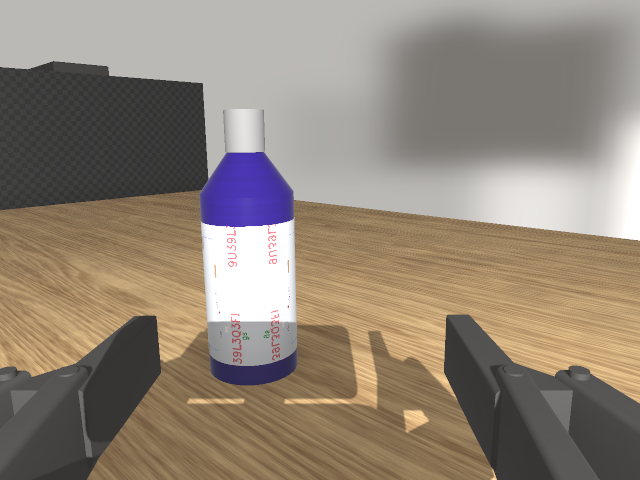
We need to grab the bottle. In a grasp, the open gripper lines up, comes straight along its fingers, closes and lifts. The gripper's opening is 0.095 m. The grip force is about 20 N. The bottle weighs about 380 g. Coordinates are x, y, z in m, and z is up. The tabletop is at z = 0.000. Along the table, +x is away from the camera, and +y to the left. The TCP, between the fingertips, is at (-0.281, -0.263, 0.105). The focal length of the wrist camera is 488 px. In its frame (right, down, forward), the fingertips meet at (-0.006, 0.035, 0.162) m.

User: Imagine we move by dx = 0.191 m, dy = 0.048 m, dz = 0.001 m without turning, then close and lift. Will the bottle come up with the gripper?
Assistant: Yes.

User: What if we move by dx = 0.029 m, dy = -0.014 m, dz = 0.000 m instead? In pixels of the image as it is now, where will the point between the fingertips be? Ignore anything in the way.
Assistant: (339, 313)

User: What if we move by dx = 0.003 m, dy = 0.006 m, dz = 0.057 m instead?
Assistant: (278, 171)
